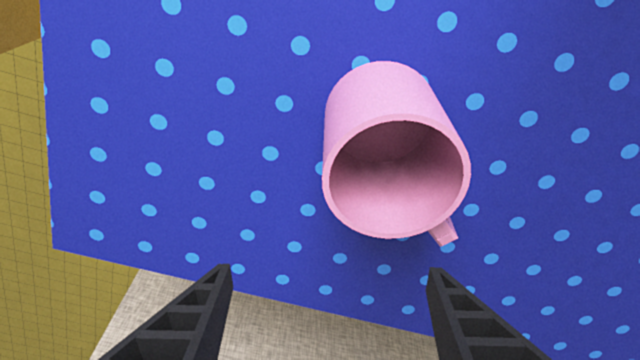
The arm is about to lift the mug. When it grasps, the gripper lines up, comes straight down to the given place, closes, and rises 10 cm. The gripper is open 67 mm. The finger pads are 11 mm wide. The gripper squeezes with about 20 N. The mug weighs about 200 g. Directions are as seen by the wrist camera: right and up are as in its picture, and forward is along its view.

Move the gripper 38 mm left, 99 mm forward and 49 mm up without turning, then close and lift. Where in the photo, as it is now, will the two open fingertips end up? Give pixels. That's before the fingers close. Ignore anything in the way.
(202, 151) and (317, 152)

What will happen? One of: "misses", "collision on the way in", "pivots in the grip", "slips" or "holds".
collision on the way in

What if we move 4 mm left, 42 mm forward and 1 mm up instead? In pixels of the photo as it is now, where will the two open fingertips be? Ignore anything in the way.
(243, 252) and (394, 254)

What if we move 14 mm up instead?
(231, 234) and (427, 237)

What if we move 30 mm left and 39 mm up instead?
(145, 163) and (339, 165)

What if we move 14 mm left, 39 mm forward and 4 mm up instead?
(218, 246) and (371, 249)

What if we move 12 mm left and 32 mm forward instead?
(219, 258) and (379, 260)

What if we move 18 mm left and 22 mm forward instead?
(198, 262) and (367, 265)

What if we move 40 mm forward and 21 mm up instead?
(251, 207) and (403, 209)
